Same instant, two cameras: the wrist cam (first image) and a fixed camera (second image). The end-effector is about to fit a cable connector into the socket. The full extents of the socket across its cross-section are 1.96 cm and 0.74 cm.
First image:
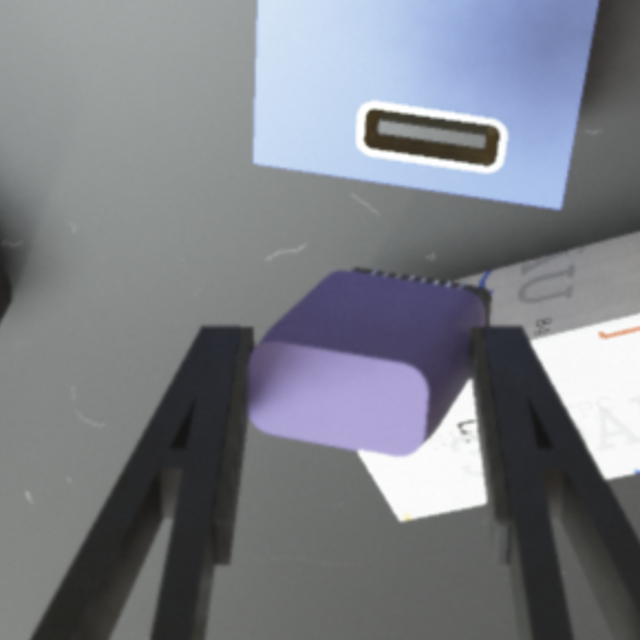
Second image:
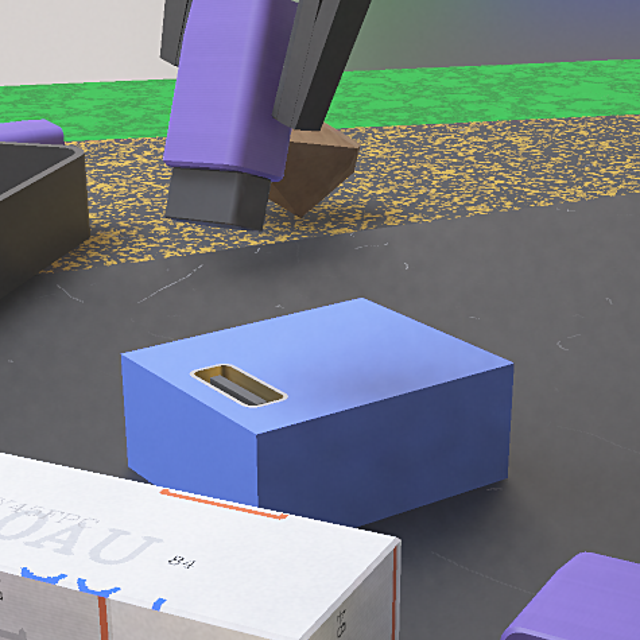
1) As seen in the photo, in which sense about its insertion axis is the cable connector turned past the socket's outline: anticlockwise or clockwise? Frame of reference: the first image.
anticlockwise
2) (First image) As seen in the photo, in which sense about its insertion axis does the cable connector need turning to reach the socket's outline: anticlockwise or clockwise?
clockwise
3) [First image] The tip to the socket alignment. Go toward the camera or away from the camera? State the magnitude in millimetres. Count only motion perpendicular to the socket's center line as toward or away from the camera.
Toward, 5.3 mm
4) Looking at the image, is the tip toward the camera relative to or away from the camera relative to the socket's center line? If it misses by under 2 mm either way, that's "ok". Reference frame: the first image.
Away
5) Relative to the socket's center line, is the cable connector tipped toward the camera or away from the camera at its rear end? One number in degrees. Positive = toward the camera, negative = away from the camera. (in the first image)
19
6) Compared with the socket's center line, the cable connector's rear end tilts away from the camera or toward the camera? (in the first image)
Toward
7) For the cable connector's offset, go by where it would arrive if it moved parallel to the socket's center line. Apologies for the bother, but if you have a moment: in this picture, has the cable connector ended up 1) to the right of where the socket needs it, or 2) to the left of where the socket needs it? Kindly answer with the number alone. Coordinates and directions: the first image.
1
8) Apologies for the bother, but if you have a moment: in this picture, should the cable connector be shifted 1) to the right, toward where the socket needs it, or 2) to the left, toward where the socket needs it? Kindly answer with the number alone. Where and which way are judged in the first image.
2
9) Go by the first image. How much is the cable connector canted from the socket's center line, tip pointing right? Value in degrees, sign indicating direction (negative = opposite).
11
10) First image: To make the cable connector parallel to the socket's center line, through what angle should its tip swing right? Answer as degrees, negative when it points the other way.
-11
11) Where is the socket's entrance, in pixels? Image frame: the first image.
[431, 137]
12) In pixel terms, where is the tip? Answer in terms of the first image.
[418, 302]
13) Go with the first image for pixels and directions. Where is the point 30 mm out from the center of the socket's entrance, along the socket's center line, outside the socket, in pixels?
[401, 266]
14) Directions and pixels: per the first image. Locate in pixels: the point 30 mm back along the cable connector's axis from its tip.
[349, 383]
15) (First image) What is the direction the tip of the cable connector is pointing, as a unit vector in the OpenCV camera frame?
[0.29, -0.25, 0.92]
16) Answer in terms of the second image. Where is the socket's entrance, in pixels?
[237, 385]
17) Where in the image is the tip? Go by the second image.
[212, 224]
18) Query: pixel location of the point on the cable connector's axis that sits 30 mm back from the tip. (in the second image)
[245, 35]
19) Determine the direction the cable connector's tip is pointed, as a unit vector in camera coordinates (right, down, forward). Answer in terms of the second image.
[-0.18, 0.98, 0.13]
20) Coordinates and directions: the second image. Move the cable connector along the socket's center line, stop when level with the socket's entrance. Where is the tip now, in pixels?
[218, 396]
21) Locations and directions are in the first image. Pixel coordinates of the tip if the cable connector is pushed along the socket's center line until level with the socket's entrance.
[445, 172]
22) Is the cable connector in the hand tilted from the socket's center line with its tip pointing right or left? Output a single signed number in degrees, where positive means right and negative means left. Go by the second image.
-12
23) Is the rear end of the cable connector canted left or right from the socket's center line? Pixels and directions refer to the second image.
Right
